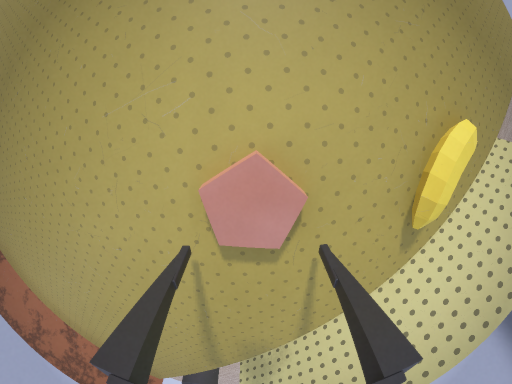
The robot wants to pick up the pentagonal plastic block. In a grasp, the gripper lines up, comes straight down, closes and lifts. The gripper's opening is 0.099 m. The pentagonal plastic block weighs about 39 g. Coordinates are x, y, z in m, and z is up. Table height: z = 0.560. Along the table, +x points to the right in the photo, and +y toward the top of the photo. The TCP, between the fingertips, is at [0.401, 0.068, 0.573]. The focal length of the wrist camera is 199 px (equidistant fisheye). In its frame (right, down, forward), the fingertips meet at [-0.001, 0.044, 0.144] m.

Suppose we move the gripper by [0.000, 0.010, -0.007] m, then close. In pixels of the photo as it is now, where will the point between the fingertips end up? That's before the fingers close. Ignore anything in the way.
[254, 234]

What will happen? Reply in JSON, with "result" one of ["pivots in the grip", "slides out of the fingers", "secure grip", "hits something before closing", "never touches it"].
{"result": "secure grip"}
